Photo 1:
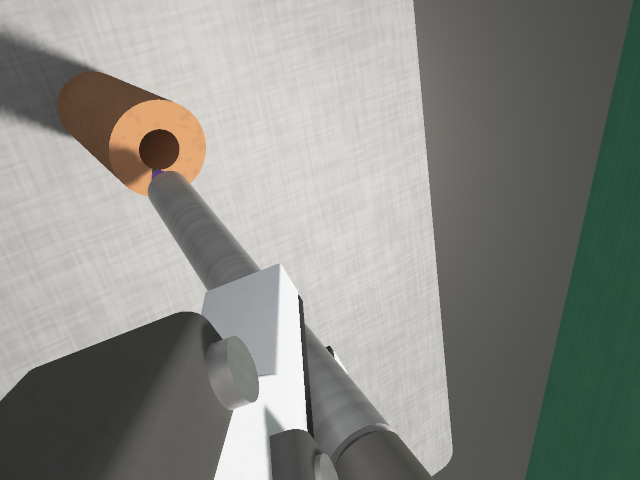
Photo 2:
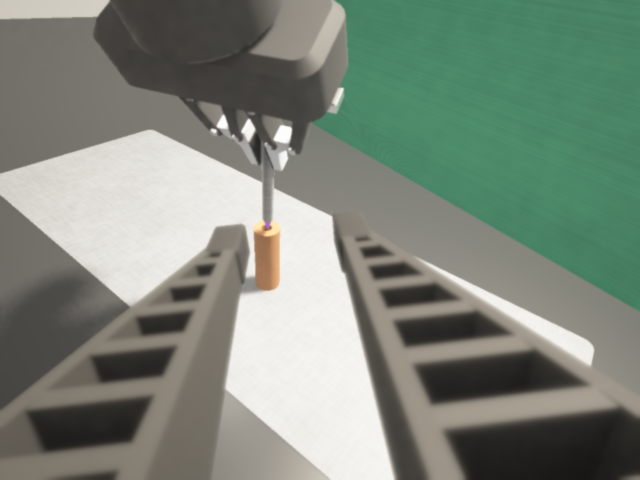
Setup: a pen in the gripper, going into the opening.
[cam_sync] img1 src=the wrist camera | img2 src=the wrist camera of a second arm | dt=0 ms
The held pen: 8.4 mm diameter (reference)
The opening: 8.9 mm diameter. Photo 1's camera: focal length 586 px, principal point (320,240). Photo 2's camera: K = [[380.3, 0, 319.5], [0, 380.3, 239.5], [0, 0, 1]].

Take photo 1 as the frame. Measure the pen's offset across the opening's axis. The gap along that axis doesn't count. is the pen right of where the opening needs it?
no
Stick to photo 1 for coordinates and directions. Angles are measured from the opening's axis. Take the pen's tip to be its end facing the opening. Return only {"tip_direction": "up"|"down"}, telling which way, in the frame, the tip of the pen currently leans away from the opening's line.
{"tip_direction": "up"}
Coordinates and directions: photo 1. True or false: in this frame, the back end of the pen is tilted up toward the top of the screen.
False
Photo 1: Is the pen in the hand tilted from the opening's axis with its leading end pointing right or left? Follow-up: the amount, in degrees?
Right, 4°
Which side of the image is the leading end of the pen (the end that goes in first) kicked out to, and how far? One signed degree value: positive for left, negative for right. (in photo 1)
-4°
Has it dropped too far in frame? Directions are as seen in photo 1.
Yes
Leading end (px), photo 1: (154,170)
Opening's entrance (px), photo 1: (159,149)
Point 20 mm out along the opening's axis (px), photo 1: (192,171)
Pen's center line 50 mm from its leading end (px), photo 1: (238,285)
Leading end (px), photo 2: (267,229)
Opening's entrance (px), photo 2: (266,227)
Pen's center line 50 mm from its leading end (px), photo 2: (268,177)
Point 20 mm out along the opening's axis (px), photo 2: (266,206)
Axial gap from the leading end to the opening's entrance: 1.1 mm
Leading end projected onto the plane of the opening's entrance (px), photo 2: (267,231)
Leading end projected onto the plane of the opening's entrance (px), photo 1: (152,169)
